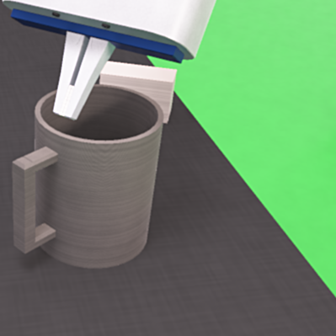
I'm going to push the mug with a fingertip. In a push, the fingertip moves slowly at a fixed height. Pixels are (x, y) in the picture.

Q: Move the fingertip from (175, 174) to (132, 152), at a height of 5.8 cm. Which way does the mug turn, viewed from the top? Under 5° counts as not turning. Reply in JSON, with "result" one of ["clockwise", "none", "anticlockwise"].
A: {"result": "anticlockwise"}
